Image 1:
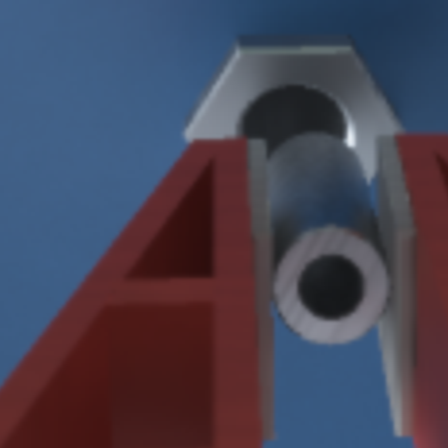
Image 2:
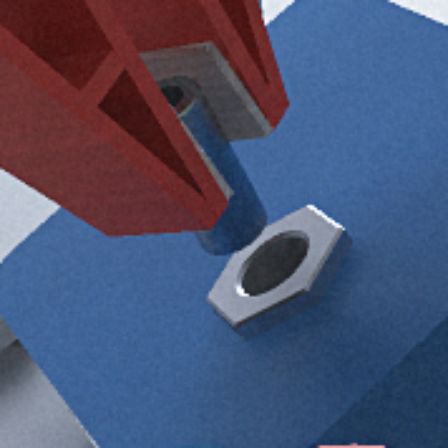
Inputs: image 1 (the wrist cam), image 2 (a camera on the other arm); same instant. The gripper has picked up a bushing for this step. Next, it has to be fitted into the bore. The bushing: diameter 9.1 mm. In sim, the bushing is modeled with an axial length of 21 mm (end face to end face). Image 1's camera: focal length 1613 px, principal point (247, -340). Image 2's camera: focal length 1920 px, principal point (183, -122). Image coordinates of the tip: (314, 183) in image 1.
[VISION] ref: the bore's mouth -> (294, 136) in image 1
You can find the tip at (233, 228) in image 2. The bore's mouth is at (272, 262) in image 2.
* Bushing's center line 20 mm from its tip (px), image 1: (330, 281)
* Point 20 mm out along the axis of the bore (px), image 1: (307, 274)
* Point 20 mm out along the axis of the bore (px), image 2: (180, 145)
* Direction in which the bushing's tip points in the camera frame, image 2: [0.40, 0.79, 0.46]
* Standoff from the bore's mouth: 7 mm
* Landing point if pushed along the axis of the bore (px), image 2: (267, 270)
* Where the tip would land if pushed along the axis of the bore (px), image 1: (309, 136)

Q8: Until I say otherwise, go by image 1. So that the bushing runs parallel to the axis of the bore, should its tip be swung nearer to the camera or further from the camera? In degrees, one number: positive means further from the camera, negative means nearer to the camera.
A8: -13

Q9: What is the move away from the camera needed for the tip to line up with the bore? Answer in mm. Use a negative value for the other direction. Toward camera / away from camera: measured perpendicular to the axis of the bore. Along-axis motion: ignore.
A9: 0

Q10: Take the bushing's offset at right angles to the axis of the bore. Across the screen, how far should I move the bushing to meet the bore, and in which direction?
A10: 1 mm to the left

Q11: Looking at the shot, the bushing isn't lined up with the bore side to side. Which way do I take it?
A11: Left
